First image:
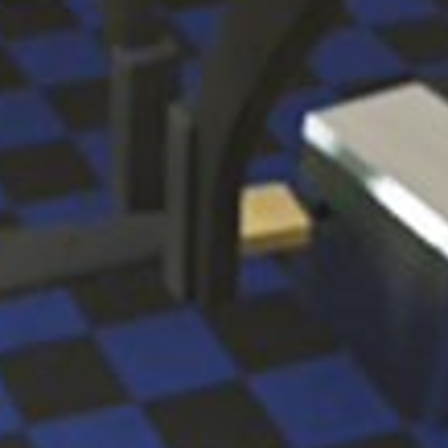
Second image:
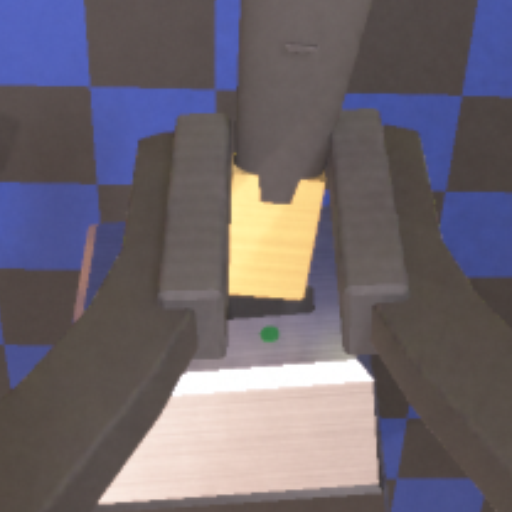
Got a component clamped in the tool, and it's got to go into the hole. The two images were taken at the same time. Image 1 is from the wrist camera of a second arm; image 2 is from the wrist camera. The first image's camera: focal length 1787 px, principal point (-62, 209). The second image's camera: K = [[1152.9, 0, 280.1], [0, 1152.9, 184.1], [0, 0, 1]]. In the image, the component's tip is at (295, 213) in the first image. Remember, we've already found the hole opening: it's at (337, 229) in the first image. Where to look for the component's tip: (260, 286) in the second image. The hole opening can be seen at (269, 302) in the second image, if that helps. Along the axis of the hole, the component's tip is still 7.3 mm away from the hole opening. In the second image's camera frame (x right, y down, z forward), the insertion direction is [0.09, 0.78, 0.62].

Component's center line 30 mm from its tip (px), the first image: (59, 254)
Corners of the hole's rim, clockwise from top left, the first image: (316, 196), (363, 236), (359, 264), (313, 223)
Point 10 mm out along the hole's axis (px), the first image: (271, 251)
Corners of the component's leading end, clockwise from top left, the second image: (220, 272), (300, 279), (301, 299), (219, 293)
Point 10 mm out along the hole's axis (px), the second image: (259, 232)
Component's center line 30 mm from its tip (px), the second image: (301, 25)
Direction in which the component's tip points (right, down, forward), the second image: [-0.13, 0.79, 0.60]
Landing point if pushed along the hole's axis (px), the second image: (267, 336)
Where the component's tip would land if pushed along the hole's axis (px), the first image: (344, 198)

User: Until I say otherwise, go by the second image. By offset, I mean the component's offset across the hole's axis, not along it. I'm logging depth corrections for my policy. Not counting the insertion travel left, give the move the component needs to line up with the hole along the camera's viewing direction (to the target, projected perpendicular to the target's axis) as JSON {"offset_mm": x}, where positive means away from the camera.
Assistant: {"offset_mm": 5.0}

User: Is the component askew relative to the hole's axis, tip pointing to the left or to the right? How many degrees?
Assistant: Left, 12°

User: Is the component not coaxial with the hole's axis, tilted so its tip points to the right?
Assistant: No

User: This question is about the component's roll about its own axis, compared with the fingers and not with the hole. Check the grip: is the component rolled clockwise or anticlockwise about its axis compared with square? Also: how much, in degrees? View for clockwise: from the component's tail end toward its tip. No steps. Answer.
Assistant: 0°
